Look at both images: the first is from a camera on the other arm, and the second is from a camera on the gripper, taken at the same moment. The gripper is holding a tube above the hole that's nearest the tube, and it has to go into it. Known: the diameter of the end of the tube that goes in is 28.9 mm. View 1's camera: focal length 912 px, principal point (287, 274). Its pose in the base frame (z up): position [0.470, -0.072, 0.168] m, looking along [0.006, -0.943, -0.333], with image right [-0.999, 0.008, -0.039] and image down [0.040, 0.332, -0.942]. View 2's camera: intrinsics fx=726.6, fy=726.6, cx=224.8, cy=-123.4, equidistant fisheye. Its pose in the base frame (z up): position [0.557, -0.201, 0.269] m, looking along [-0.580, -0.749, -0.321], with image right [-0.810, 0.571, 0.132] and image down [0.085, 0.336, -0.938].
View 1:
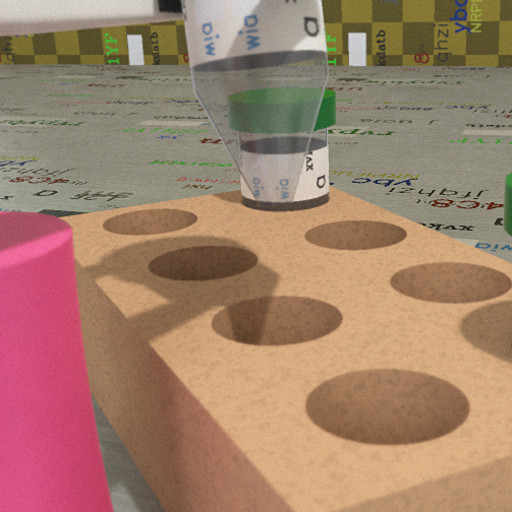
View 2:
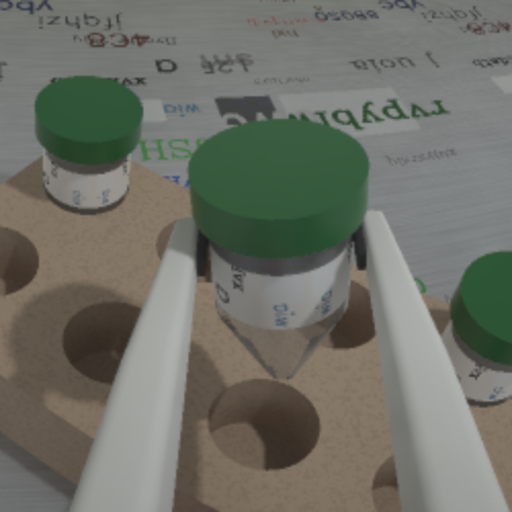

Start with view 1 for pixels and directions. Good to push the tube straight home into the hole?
No. Swing the tube's top 4° to the right and 12° toward the viewer, pivoting on its bottom. Move the tube 1 mm to the left and 1 mm toward the viewer. Then slide it straight in.
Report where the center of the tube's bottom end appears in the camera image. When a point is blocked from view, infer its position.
(275, 204)
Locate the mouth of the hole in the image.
(277, 319)
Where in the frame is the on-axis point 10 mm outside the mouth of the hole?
(275, 277)
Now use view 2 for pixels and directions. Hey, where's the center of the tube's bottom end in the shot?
(282, 369)
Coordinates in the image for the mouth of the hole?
(264, 423)
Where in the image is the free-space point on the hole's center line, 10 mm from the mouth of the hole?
(271, 405)
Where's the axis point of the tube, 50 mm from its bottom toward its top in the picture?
(279, 212)
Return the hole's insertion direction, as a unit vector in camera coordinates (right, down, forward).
[-0.13, 0.94, 0.32]
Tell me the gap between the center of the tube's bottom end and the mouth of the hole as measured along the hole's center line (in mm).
26 mm
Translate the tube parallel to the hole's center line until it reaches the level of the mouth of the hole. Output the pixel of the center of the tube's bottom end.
(264, 418)
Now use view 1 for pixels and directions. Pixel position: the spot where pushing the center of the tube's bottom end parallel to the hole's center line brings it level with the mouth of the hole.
(280, 316)
